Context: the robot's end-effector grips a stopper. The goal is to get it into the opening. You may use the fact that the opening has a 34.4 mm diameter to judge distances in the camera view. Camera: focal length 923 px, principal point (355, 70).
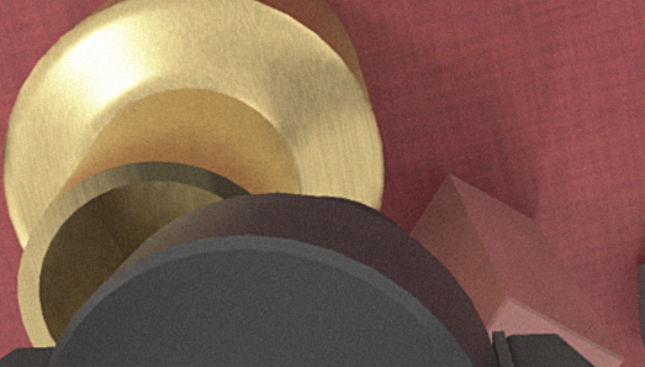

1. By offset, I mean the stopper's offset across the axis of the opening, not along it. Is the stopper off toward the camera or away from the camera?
toward the camera
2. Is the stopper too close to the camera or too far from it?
Too close
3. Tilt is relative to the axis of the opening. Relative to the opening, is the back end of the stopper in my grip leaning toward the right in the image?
No
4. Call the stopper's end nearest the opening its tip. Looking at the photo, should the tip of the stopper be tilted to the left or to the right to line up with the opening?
To the left.
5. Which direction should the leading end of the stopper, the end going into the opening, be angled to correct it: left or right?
left
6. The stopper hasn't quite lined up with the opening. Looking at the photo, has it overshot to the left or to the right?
It has overshot to the right.
